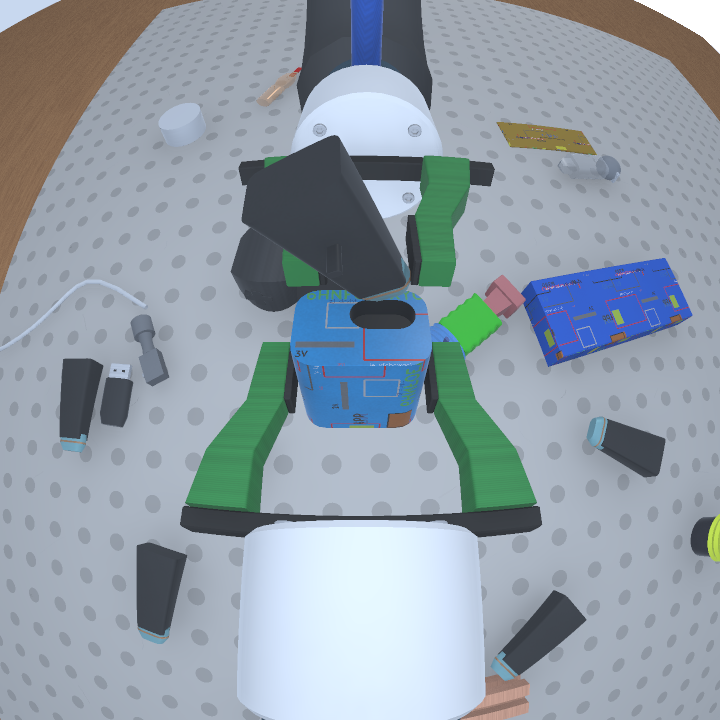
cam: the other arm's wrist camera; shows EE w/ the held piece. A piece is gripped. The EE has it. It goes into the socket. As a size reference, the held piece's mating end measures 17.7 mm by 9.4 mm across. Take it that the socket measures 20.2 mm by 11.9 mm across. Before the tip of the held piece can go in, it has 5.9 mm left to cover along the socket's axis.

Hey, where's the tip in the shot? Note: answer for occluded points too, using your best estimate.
(388, 288)
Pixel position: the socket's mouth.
(382, 313)
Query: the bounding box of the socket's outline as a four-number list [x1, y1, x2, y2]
[349, 299, 415, 329]
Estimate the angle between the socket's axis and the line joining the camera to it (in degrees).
42°
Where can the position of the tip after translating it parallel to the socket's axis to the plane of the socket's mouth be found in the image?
(387, 302)
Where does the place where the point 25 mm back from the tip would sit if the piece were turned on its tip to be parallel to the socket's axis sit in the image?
(393, 220)
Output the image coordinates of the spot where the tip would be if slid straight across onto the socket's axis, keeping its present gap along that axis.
(383, 300)
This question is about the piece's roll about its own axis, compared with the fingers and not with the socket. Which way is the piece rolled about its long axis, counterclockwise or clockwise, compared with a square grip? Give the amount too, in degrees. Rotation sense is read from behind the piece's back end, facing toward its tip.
Counterclockwise, 4°
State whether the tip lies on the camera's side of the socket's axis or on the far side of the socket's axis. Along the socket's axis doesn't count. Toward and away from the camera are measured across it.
Far side
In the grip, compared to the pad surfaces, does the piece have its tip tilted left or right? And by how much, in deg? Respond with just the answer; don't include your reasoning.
Right, 26°
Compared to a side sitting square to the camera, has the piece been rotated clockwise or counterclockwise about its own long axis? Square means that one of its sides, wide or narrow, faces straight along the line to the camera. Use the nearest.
Clockwise
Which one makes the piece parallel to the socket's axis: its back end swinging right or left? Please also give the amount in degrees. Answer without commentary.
Right, 25°
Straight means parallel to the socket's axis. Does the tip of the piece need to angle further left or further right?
Further left
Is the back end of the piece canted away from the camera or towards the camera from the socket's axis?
Towards
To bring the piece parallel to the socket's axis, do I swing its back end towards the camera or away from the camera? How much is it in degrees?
Away, 18°
